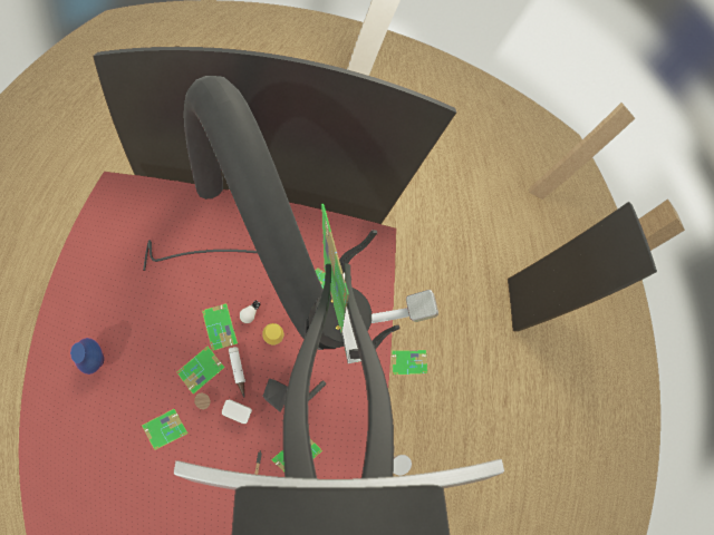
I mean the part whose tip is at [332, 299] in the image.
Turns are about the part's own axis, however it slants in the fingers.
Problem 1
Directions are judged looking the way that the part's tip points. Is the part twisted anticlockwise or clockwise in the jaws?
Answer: Anticlockwise
